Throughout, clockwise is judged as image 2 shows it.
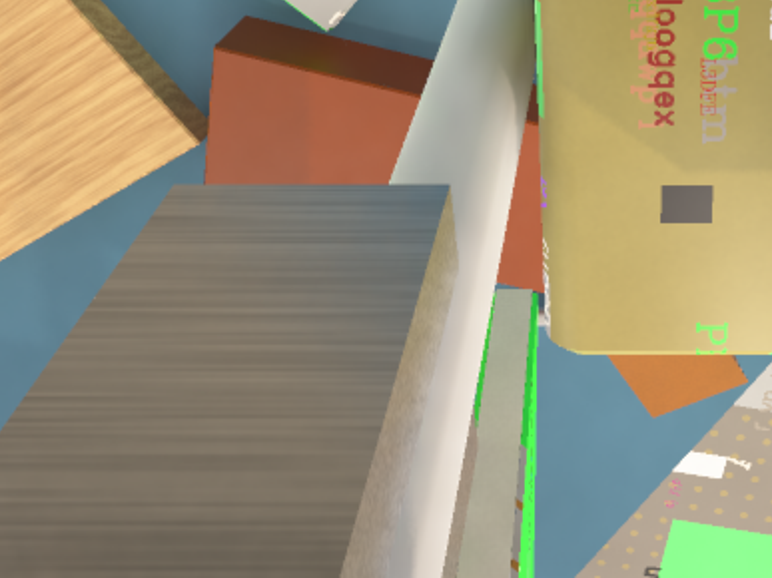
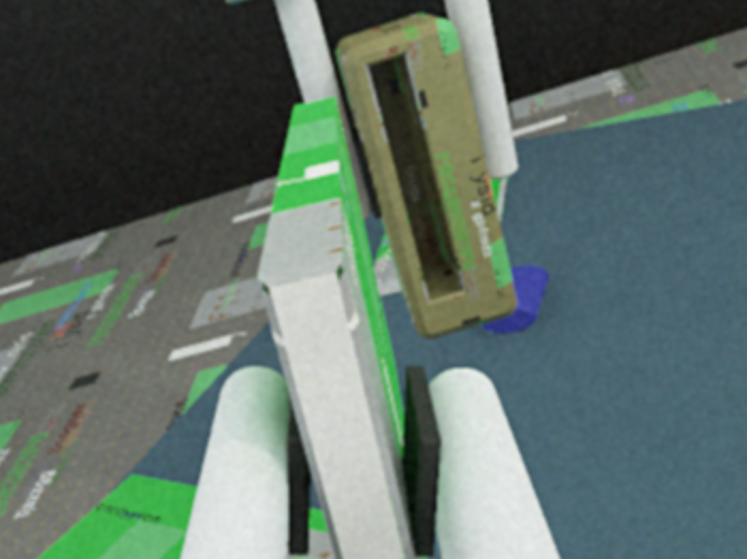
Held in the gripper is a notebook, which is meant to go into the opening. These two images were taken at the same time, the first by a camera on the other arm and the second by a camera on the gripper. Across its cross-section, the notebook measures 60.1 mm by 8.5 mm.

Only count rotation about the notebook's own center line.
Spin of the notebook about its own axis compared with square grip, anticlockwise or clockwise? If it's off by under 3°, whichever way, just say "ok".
Anticlockwise
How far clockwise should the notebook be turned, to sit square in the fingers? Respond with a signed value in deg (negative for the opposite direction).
14
